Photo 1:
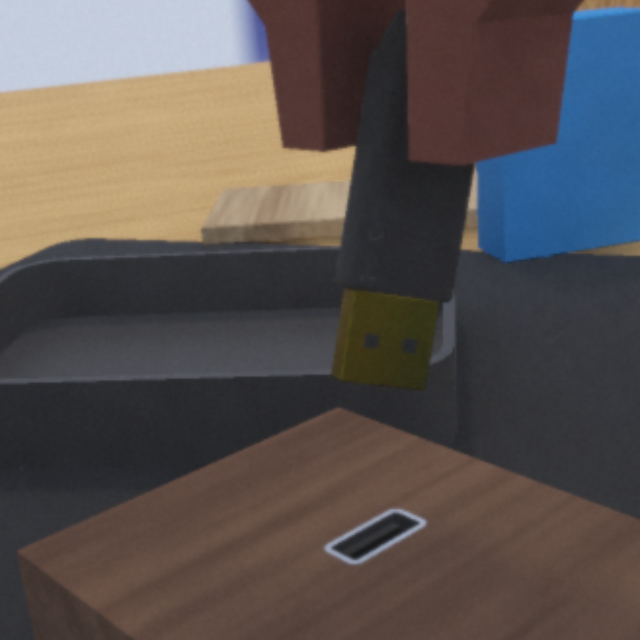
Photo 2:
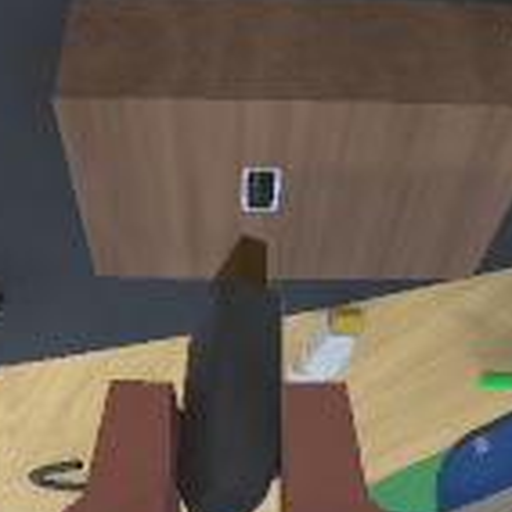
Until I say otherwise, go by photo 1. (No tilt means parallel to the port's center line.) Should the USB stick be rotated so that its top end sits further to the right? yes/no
no

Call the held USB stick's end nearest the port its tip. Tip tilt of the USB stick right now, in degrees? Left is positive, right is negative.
+13°

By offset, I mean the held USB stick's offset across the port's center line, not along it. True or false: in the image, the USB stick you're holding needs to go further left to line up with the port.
True

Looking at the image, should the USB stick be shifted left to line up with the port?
Yes

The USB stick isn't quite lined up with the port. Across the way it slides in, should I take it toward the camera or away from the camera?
toward

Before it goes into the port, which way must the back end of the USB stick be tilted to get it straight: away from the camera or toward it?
The back end must be tilted 15° toward the camera.
